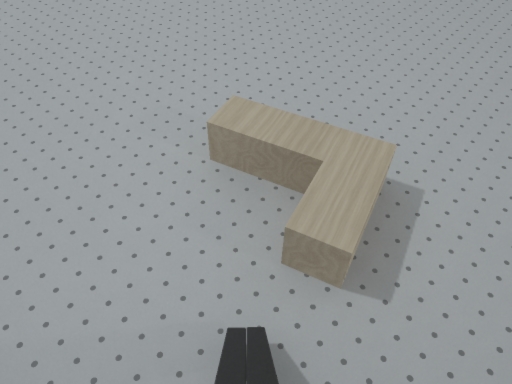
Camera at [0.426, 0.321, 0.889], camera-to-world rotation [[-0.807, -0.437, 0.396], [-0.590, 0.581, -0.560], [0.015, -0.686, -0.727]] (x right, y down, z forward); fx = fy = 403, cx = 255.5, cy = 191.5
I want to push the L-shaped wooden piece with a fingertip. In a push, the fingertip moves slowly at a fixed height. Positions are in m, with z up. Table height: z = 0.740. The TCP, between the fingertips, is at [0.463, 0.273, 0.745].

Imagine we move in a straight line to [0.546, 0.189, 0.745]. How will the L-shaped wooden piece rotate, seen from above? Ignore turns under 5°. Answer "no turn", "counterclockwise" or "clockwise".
clockwise

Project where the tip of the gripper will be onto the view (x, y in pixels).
[218, 138]

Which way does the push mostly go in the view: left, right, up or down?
up
